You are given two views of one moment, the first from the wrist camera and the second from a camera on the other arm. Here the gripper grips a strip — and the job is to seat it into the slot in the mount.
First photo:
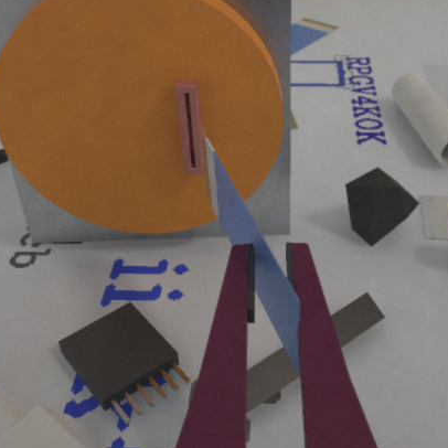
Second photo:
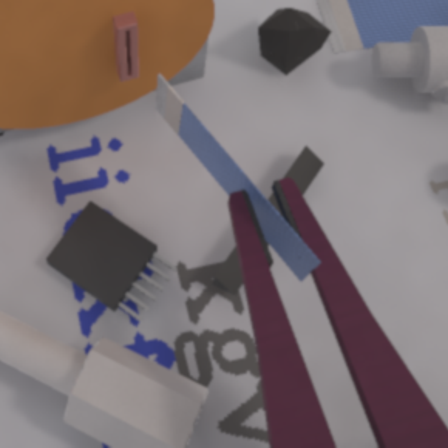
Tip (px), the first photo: (204, 164)
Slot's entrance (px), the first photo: (190, 132)
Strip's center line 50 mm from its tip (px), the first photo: (280, 305)
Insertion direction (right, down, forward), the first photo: [-0.03, -0.56, 0.83]
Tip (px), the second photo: (157, 91)
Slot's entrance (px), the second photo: (129, 54)
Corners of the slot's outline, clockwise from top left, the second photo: (125, 31), (130, 30), (131, 75), (128, 76)
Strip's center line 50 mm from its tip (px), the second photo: (284, 242)
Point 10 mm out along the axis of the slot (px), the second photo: (139, 85)
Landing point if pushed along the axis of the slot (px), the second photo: (144, 56)
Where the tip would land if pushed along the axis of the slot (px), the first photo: (207, 141)
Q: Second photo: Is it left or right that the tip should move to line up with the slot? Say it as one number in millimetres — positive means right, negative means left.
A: -3.8
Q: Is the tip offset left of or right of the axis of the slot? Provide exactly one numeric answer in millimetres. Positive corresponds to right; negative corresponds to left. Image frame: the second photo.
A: 3.8
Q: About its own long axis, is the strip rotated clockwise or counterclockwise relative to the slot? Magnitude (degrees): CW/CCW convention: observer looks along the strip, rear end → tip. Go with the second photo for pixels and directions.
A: Counterclockwise, 1°
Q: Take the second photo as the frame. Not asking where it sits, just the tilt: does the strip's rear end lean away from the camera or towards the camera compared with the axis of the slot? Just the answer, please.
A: Away
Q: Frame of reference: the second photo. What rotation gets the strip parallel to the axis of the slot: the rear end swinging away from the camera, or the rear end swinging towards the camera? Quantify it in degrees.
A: Towards, 8°
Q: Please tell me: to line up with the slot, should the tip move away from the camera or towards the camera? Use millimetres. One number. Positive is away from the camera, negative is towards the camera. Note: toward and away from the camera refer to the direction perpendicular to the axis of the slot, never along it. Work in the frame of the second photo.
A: -3.7
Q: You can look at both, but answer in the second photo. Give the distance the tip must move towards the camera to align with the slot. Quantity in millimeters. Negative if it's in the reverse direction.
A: 3.7
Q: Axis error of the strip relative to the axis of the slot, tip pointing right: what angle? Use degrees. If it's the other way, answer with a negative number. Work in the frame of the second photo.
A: -19
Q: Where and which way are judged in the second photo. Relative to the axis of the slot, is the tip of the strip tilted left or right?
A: Left
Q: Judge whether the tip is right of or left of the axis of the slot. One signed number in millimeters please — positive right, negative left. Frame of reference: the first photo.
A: 4.8
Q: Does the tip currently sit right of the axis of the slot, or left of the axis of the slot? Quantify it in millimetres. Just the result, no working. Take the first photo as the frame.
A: Right, 4.8 mm
